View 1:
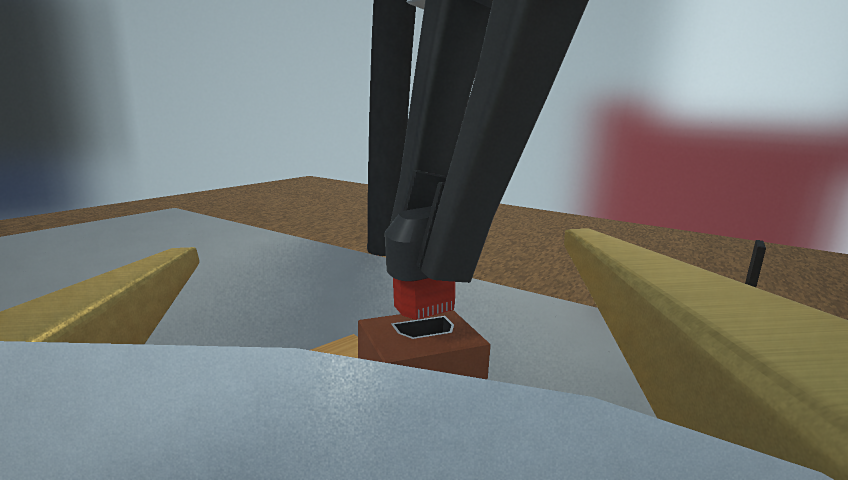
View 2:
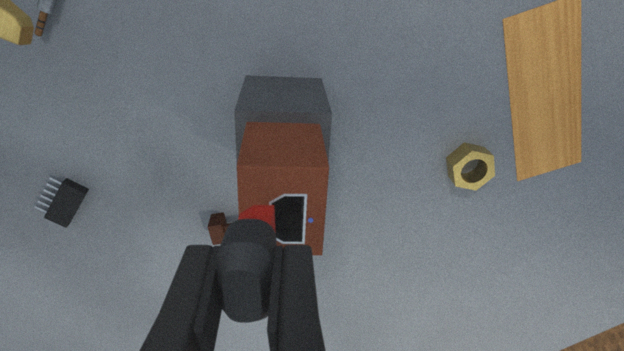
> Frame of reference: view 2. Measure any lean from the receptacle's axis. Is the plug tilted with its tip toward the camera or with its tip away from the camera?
It's tilted 5° with its tip away from the camera.
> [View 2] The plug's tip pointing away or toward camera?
away
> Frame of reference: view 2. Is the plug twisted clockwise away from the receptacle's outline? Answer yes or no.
No
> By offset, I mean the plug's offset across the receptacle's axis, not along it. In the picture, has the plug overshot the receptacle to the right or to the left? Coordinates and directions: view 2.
It has overshot to the left.
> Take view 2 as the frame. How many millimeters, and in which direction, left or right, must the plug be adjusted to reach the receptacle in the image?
10.4 mm, right
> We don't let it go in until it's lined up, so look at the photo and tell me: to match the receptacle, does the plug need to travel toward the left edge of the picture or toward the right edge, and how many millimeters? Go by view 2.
Toward the right edge, 10.4 mm
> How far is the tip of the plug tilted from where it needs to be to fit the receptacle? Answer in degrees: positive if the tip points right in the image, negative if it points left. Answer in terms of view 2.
+4°
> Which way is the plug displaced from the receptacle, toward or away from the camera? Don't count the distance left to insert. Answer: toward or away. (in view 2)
toward
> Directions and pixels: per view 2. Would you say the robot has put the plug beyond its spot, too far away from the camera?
No
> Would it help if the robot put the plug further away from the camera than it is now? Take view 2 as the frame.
Yes
